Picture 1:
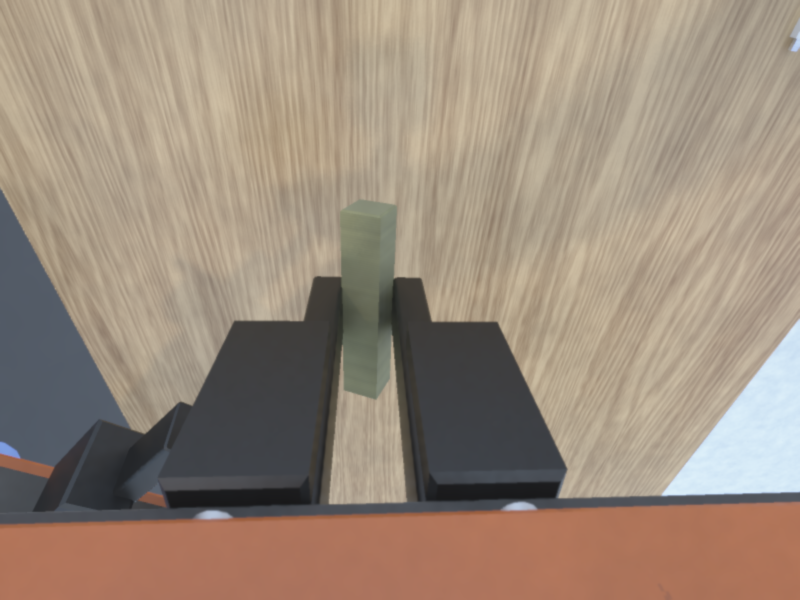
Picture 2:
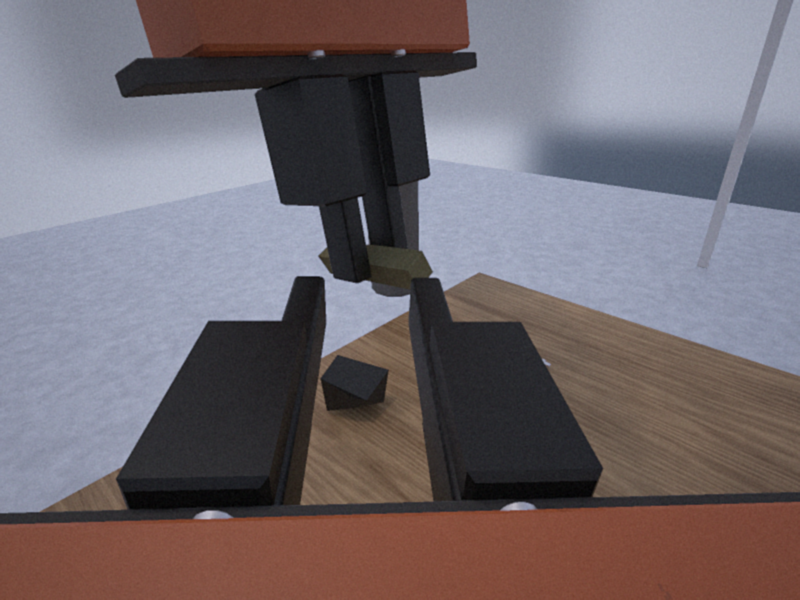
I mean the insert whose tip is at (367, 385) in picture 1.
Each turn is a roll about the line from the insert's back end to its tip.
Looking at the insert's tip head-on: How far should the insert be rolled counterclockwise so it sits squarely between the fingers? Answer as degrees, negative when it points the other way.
-24
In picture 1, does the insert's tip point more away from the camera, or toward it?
Away
